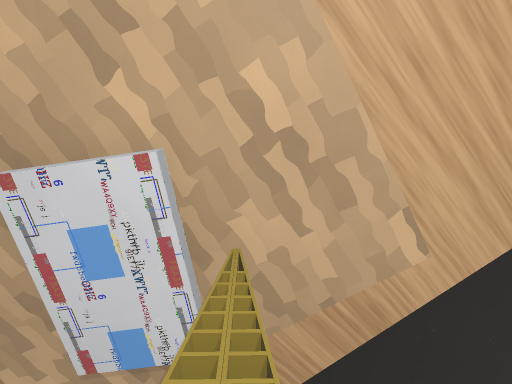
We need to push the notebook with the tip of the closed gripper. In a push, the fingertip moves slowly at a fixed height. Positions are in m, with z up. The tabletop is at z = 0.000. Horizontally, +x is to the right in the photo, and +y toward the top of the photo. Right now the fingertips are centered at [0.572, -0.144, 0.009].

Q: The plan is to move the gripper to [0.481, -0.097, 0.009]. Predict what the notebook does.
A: It slides, and turns counterclockwise by about 30° (seen from above).
